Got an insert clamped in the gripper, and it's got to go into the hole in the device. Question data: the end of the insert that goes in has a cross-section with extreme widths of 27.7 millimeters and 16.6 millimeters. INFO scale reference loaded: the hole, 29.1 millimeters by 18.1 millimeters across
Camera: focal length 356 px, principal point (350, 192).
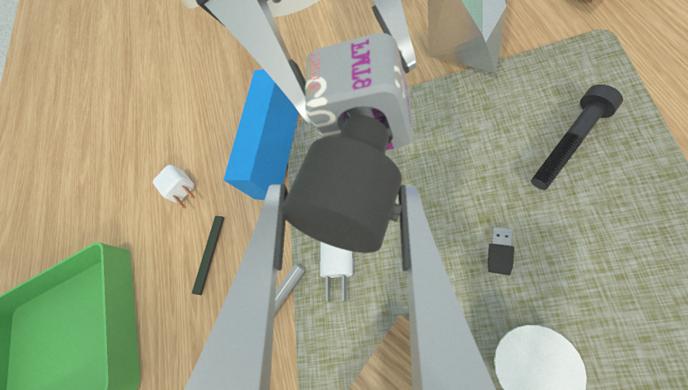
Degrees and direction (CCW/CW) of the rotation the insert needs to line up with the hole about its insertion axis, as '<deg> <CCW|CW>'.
18 CCW
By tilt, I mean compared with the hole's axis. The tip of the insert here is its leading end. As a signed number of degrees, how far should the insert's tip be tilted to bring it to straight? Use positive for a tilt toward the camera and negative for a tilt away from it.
+2°
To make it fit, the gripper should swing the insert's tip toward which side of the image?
Left
